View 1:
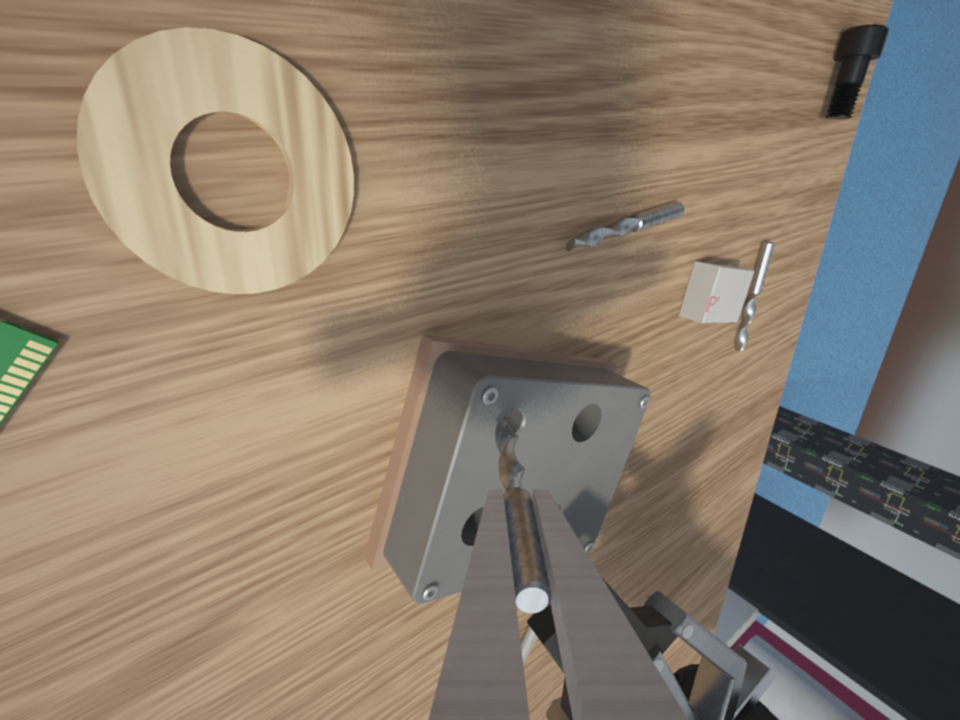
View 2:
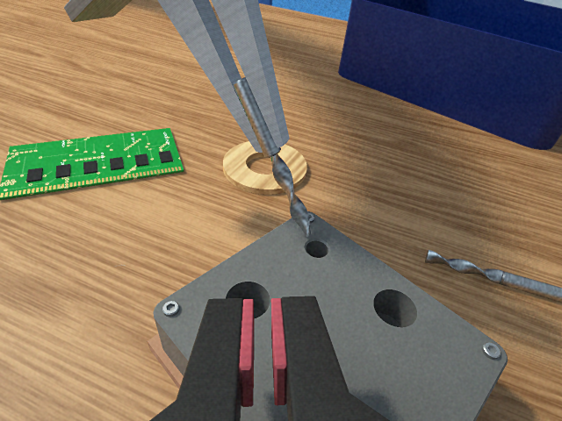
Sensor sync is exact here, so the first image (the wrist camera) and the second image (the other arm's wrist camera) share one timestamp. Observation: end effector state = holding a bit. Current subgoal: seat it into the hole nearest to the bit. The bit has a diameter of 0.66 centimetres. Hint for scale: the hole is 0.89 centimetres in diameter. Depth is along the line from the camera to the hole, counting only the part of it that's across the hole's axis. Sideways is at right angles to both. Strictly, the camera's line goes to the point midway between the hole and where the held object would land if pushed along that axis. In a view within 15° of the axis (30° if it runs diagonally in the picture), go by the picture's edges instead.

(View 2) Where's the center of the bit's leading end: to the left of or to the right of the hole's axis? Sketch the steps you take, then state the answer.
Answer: Leading end at (307, 232), hole at (317, 247)
Gap along the axis ≈ 3.2 mm
Pushed straight in, it lands at (306, 238)
Its miss has a component of 12.5 px left
Scale that way ≈ 2.52 px/mm
Offset = 12.5 / 2.52 = 5.0 mm
Answer: Left
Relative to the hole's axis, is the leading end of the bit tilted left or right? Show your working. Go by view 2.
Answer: Leading end at (307, 232)
50 mm back along its center line: (255, 113)
If it were straight, that would be at (329, 119)
The difference has a component of 78.2 px left
At about 3.02 px/mm, that's 78.2 / 3.02 = 25.9 mm
Its tail end leans asin(25.9 / 50) = 31° that way, so its leading end points right
Answer: Right
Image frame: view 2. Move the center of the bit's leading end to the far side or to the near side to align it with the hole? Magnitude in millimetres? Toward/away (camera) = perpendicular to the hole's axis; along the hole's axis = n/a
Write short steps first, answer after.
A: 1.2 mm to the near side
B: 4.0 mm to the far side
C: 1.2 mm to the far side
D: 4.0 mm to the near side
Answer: View 2: leading end at (307, 232), hole at (317, 247)
View 1: leading end at (505, 427), hole at (513, 423)
Let g be the gap along the axis, d the offset away from view 2's camera, and s the offset to the right in view 2
s ≈ -5.0 mm
In view 2 it looks 5.0 mm out along the axis: 0.68 g + 0.73 d + 0.02 s = 5.0
In view 1 it looks -1.4 mm out along the axis: 0.76 g - 0.55 d + 0.34 s = -1.4
Solving: g = 3.3 mm, d = 4.0 mm
Answer: D
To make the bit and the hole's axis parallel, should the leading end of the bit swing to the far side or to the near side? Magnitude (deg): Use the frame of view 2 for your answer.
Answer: 16° to the far side
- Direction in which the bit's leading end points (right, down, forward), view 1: [-0.02, -0.32, 0.95]
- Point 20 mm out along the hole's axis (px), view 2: (325, 210)
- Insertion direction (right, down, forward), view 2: [-0.08, 0.73, 0.67]
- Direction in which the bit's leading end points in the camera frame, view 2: [0.39, 0.86, 0.33]
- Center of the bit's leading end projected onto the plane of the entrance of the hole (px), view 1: (498, 422)
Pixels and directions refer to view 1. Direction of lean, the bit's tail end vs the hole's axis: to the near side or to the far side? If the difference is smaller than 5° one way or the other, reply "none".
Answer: Near side
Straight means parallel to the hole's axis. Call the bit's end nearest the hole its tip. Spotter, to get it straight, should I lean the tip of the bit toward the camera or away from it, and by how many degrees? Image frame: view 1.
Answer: Toward the camera, 30°
